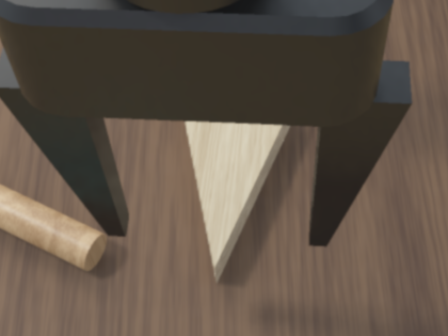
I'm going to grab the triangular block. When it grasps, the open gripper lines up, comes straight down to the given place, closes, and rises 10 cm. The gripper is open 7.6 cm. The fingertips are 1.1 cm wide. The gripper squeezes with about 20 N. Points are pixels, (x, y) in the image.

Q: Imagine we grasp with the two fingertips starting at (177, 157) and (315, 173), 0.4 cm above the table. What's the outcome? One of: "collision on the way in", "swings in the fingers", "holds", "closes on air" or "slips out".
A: holds
